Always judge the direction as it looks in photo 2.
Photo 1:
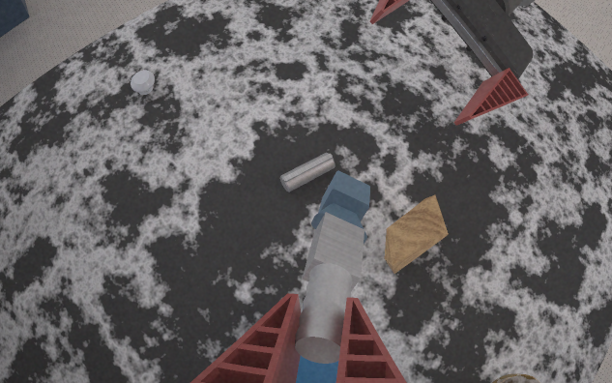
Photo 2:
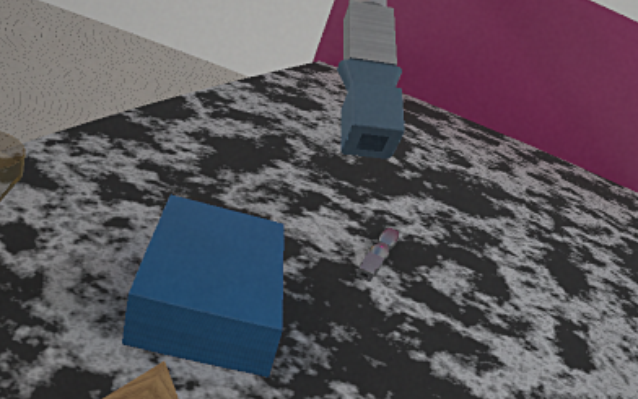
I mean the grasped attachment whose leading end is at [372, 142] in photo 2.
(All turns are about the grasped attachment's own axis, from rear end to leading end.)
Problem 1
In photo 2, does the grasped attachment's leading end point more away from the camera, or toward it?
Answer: toward
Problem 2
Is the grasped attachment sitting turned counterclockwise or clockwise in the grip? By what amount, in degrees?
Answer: counterclockwise, 27°
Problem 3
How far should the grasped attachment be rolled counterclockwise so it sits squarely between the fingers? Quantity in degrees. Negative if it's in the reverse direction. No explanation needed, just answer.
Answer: -27
